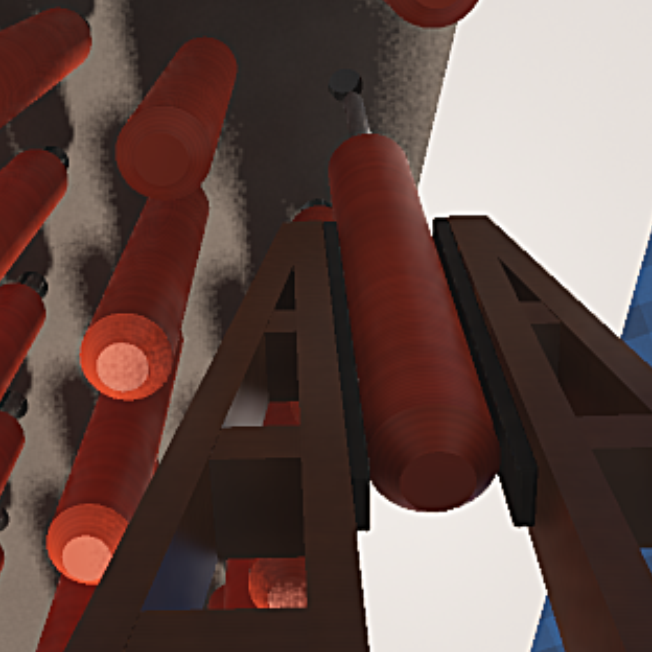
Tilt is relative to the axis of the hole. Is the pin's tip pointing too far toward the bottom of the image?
No
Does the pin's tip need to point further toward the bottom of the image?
Yes
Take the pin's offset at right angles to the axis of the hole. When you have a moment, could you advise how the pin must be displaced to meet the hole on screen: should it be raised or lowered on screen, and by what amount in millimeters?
Lowered, 1 mm
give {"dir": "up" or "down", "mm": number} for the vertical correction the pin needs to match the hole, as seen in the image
{"dir": "down", "mm": 1}
